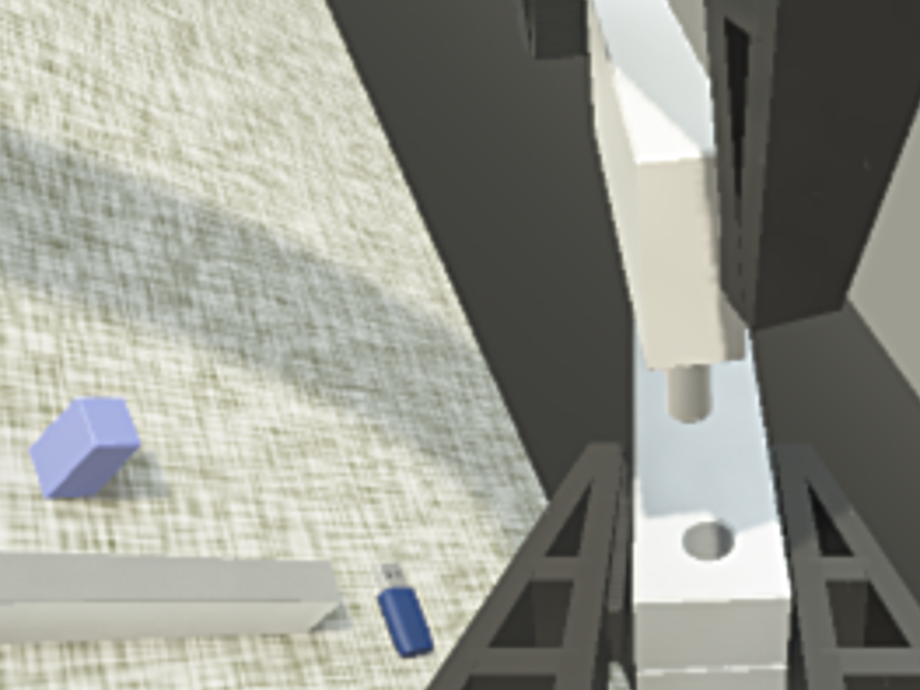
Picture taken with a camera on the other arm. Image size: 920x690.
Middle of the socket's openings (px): (697, 399)
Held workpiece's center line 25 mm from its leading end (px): (649, 90)
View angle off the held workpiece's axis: 59°
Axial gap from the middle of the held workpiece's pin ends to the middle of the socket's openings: 16.2 mm
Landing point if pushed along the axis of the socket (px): (660, 403)
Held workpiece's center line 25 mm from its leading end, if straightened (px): (655, 93)

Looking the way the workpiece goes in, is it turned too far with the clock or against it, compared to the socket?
Against it

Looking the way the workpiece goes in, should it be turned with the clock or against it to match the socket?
With it

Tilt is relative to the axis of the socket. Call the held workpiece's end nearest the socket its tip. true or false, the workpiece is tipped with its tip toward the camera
true

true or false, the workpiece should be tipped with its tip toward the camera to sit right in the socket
false

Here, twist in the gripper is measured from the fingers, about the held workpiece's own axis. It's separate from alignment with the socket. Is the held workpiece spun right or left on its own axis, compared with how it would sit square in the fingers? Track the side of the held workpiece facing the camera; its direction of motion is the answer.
Left

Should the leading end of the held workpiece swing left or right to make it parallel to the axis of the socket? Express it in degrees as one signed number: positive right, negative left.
-1
